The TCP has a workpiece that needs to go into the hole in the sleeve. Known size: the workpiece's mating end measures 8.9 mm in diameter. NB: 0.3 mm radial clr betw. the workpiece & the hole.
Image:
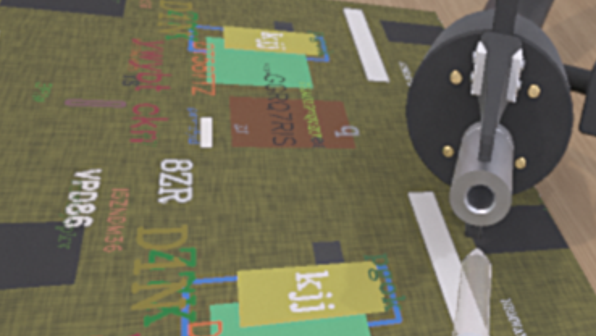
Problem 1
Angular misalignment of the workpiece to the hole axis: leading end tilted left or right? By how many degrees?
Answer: 1° left
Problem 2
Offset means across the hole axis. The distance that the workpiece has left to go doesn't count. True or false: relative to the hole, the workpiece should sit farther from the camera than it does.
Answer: False
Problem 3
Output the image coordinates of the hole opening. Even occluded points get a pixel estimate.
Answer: (480, 198)
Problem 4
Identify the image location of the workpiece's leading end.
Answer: (477, 251)
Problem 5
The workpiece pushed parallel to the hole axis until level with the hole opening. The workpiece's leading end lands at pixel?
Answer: (482, 213)
